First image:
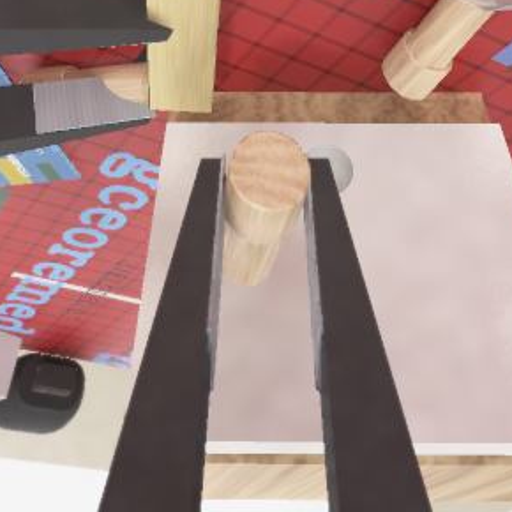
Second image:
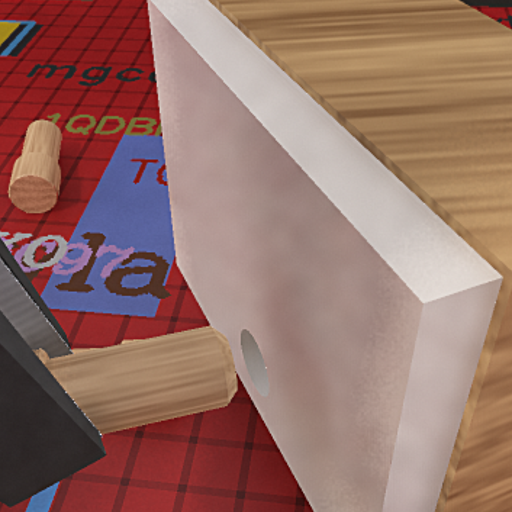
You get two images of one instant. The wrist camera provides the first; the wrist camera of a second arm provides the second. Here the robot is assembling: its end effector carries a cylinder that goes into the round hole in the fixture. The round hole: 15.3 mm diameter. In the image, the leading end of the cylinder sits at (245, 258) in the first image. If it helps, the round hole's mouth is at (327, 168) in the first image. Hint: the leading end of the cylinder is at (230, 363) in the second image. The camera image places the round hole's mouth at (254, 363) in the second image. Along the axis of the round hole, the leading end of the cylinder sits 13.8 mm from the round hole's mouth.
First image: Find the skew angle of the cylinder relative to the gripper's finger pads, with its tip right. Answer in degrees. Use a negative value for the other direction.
-8
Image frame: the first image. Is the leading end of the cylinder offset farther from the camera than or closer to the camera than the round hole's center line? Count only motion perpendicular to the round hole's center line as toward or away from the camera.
closer
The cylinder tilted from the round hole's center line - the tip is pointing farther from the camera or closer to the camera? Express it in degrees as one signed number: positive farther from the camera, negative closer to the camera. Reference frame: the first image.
-1
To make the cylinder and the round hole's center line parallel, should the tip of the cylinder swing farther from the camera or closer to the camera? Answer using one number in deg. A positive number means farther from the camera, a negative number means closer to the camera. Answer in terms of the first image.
1
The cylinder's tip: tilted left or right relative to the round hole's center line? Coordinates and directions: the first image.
left
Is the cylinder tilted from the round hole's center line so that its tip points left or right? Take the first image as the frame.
left
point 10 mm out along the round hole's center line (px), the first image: (329, 150)
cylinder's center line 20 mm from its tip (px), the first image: (255, 220)
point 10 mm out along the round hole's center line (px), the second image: (210, 377)
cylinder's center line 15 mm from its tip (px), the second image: (137, 383)
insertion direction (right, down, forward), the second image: [0.92, -0.28, 0.27]
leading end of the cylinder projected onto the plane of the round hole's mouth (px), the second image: (307, 337)
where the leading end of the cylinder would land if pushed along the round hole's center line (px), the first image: (246, 282)
